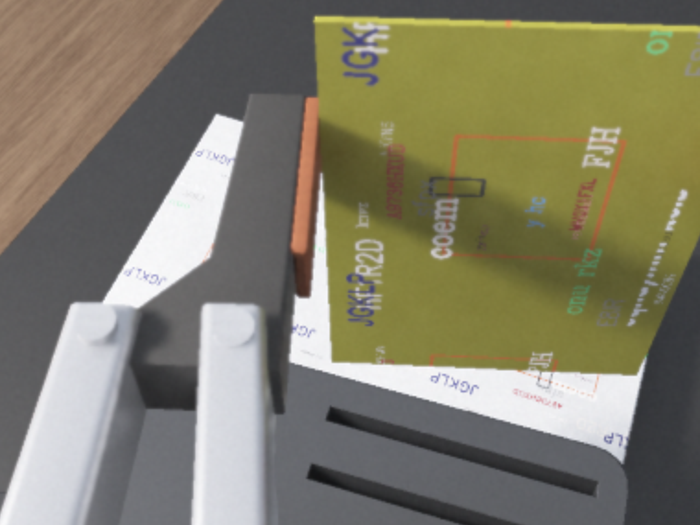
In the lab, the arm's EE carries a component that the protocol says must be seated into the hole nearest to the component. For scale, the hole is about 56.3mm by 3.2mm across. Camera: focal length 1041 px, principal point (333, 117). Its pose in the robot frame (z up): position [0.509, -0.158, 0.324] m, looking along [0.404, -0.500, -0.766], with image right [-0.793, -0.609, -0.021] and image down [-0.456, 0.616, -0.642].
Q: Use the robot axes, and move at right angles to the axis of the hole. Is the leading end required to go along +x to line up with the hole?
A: Yes
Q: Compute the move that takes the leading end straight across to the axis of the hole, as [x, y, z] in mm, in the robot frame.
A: [1.2, 0.9, 0.0]
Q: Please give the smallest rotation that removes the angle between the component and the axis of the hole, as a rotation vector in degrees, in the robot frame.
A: [0, 0, 0]
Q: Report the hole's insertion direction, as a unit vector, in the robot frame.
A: [0.00, 0.00, -1.00]
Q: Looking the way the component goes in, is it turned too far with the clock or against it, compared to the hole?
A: Against it
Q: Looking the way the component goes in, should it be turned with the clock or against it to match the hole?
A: With it
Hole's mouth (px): (459, 449)
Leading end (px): (482, 367)
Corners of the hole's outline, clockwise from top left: (330, 405), (598, 481), (596, 496), (326, 419)
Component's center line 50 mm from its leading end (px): (514, 205)
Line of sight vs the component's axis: 27°
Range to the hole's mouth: 22.6 cm
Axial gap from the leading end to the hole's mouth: 37 mm
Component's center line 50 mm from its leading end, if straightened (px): (514, 205)
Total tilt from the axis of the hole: 0°
